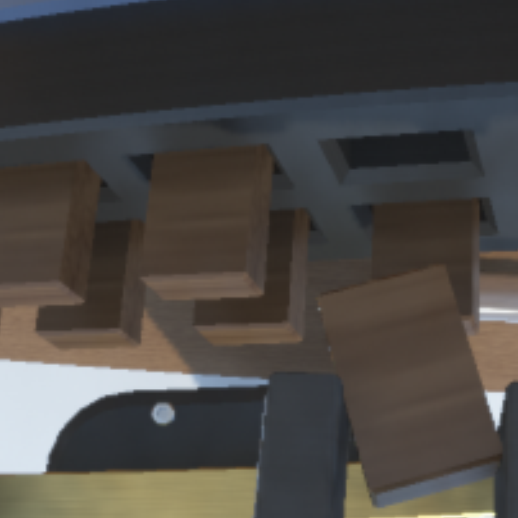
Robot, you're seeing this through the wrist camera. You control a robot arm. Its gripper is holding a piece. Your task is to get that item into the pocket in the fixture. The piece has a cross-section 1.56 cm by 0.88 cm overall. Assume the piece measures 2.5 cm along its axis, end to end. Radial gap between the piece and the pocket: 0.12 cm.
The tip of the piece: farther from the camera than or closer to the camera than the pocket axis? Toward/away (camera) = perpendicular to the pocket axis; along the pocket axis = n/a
Closer
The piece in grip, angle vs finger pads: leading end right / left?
Left
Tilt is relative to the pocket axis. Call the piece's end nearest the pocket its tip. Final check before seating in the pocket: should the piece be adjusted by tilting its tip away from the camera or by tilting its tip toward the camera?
It should be adjusted by tilting its tip 4° toward the camera.
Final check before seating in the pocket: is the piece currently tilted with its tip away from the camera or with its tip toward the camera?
It is tilted with its tip 4° away from the camera.
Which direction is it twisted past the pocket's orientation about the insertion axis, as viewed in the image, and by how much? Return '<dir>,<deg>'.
clockwise,10
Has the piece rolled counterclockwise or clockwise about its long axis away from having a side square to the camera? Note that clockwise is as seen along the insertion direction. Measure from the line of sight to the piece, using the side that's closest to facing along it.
Clockwise
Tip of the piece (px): [380, 290]
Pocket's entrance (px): [403, 158]
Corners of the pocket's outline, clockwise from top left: [332, 145], [461, 136], [471, 172], [349, 179]
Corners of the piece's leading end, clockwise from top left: [321, 293], [437, 263], [436, 288], [326, 316]
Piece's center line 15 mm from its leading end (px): [413, 403]
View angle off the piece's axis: 67°
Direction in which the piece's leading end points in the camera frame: [-0.28, -0.88, 0.39]
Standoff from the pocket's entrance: 24.2 mm
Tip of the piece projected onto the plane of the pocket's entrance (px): [385, 117]
